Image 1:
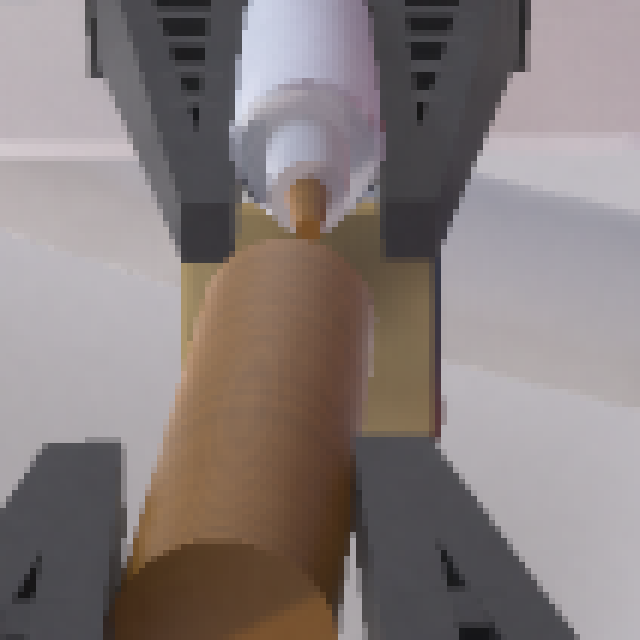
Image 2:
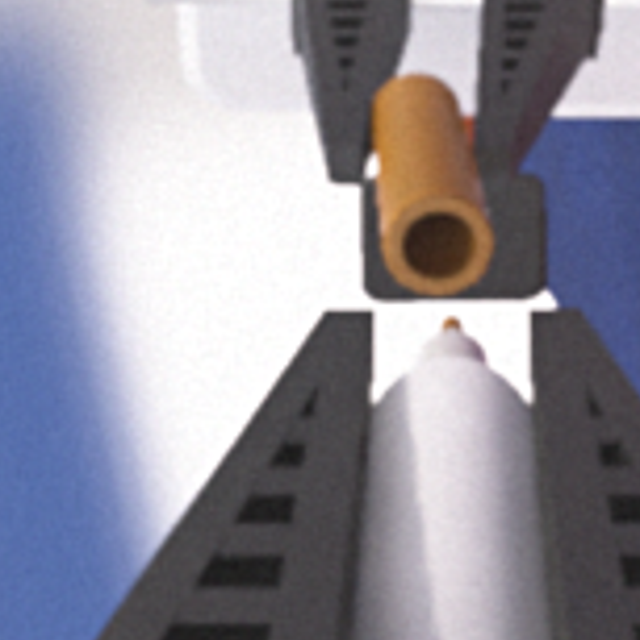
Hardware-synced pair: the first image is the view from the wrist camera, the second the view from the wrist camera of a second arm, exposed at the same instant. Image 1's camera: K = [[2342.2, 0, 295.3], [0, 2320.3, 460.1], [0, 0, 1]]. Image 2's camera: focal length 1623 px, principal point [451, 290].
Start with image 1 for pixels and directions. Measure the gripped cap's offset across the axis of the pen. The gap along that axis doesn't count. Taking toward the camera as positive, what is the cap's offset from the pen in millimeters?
3 mm
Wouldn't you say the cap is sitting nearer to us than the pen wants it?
Yes
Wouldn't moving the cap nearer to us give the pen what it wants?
No
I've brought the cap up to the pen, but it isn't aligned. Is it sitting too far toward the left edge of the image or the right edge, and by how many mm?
The left edge, 1 mm
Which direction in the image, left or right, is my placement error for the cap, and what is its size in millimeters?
Left, 1 mm
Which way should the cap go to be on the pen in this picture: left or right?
right
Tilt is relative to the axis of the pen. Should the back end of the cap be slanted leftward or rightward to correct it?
It should be slanted rightward.
